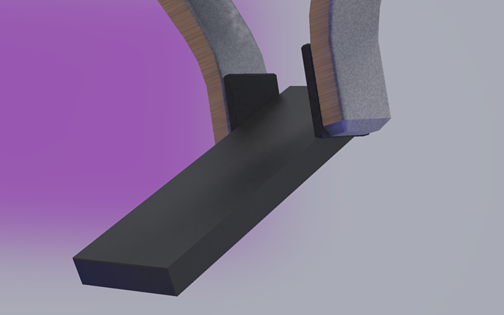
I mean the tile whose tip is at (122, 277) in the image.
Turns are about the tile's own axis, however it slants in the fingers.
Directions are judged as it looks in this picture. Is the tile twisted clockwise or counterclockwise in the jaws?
Clockwise
